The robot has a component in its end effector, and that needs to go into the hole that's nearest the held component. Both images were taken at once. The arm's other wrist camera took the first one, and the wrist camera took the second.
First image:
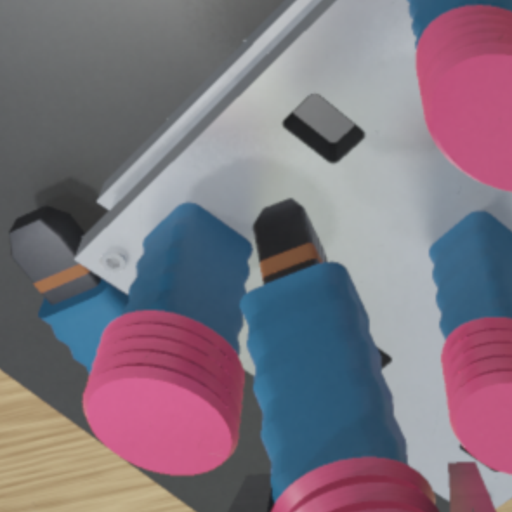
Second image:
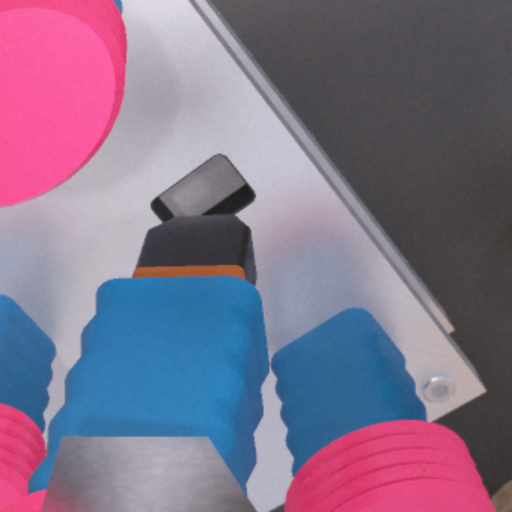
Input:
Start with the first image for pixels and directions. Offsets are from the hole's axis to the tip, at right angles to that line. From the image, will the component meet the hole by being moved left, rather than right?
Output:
No
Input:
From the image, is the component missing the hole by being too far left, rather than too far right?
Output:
Yes
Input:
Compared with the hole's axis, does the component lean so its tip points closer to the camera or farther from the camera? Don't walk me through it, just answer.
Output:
Closer
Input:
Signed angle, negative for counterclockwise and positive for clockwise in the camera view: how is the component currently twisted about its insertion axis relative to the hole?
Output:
29°
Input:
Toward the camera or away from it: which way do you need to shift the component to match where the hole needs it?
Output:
Toward
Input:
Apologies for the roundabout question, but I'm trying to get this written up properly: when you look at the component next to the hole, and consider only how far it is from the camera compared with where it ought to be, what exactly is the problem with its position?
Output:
It's too far from the camera
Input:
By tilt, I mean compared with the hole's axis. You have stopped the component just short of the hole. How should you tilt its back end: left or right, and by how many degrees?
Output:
Left, 12°
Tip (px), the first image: (284, 218)
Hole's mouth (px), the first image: (324, 129)
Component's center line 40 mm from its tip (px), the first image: (338, 446)
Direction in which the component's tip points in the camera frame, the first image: [-0.25, -0.57, 0.78]
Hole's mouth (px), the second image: (202, 200)
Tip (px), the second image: (207, 233)
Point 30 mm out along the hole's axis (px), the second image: (215, 299)
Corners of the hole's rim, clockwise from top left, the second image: (149, 204), (220, 153), (256, 197), (185, 246)
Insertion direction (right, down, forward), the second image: [0.07, -0.48, 0.87]
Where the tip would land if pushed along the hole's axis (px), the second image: (198, 160)
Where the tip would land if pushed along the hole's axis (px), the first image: (290, 138)
